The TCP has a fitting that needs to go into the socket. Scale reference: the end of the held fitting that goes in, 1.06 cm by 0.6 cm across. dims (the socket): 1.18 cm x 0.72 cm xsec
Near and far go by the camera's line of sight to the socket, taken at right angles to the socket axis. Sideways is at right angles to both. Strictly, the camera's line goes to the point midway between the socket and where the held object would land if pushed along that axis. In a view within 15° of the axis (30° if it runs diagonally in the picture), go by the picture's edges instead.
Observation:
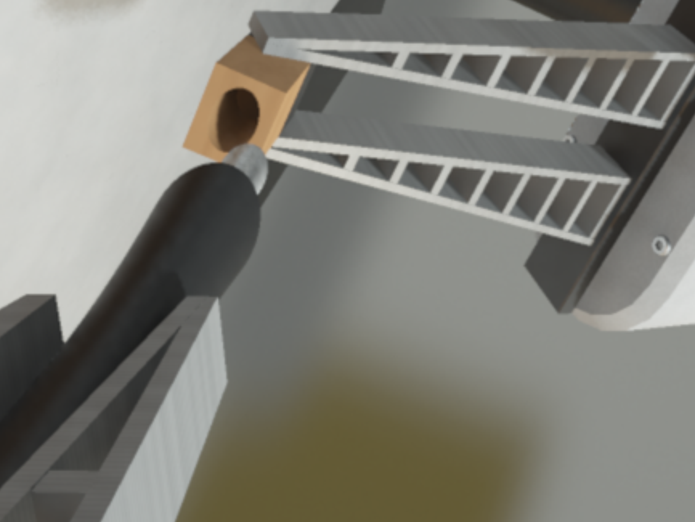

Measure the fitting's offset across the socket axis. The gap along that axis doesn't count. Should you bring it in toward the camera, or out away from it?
Out away from it
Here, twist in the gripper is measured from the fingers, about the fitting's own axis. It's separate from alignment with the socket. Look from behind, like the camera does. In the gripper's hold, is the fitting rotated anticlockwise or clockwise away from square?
It's rotated clockwise by 29 degrees.
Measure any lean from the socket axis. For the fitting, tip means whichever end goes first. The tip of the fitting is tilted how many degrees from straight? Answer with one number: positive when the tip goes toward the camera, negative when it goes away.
+8°
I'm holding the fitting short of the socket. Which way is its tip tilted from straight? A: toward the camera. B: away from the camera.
A
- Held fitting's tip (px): (243, 172)
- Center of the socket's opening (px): (233, 120)
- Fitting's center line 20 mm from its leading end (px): (174, 276)
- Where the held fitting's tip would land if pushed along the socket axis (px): (283, 119)
